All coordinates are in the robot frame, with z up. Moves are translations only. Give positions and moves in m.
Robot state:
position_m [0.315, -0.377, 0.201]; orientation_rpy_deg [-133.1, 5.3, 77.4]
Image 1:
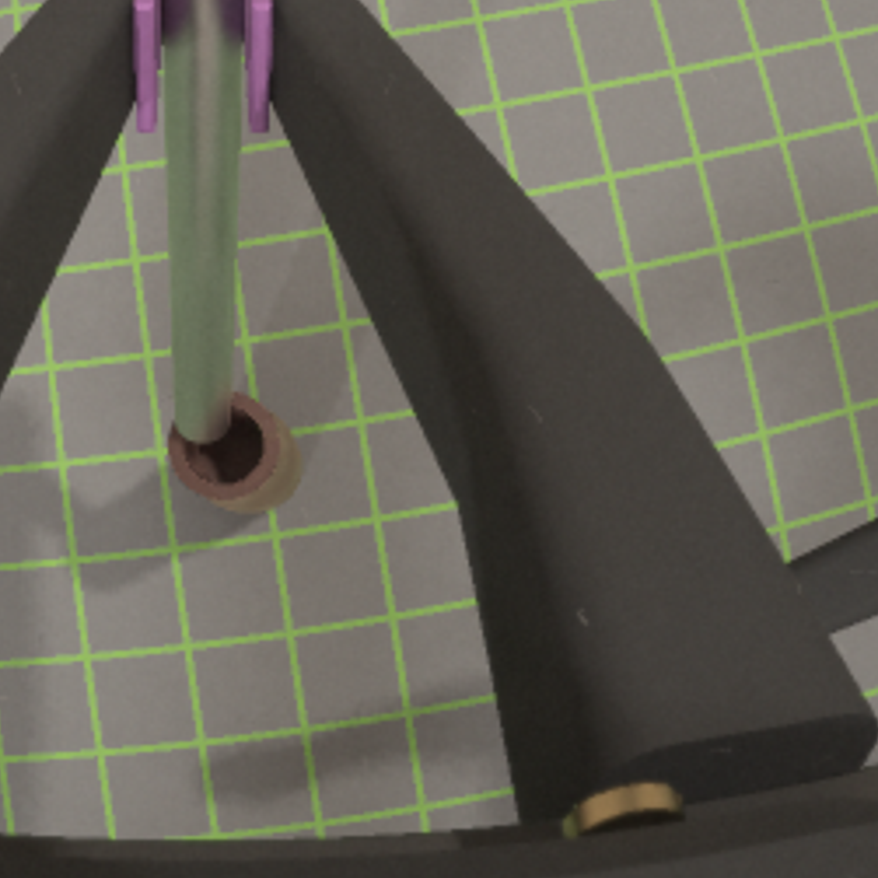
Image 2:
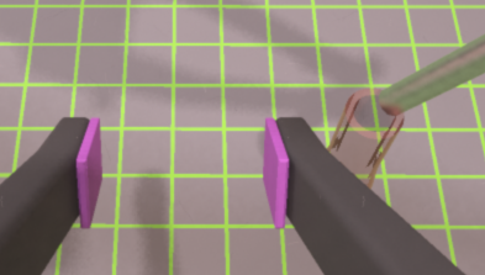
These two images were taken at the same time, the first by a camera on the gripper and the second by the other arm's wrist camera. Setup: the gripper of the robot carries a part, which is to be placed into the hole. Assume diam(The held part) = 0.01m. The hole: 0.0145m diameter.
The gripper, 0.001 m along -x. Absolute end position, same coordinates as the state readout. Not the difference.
[0.314, -0.377, 0.201]
